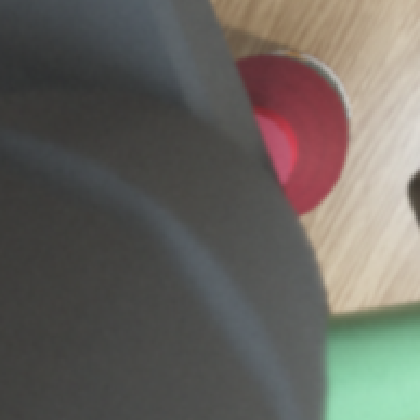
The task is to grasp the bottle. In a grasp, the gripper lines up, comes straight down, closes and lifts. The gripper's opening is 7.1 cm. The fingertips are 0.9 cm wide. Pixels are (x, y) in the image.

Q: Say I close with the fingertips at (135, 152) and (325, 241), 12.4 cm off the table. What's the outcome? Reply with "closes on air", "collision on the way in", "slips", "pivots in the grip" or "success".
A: slips
